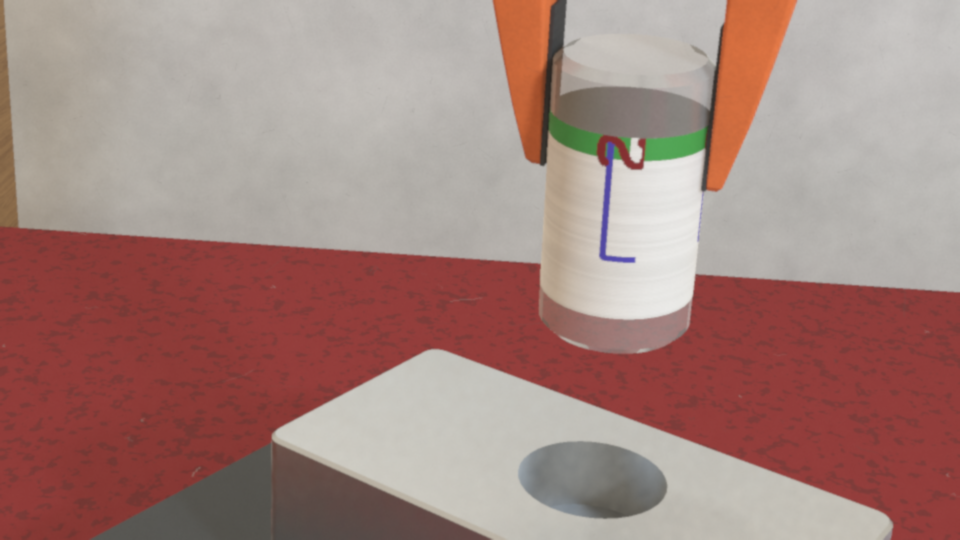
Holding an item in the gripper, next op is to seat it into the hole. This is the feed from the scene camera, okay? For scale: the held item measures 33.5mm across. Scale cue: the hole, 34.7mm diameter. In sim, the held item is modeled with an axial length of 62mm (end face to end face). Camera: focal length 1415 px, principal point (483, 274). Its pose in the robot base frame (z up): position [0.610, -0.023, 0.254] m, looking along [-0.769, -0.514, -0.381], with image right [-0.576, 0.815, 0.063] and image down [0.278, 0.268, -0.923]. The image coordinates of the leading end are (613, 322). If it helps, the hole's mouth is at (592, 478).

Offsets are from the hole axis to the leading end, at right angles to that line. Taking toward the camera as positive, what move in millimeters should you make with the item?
2.7 mm
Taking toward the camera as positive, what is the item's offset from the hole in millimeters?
-2.7 mm
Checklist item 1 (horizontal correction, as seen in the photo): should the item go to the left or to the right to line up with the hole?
Left
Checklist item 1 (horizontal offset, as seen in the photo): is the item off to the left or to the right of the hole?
Right
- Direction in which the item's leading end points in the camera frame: [-0.04, 0.90, 0.43]
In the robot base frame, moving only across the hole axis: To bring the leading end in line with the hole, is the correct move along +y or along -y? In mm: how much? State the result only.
+y, 0.5 mm
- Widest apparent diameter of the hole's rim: 150 px
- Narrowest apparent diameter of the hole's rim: 76 px
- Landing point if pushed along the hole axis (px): (597, 472)
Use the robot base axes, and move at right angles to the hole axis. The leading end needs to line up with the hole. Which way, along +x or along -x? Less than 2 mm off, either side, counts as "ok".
+x
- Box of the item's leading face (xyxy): [547, 293, 679, 353]
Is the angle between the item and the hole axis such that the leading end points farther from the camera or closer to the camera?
Farther
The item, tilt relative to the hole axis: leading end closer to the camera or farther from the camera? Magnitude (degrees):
Farther, 3 degrees
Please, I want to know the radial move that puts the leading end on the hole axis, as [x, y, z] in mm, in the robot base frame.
[2.8, 0.5, 0.0]
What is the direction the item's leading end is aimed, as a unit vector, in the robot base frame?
[-0.06, 0.00, -1.00]
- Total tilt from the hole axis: 3 degrees
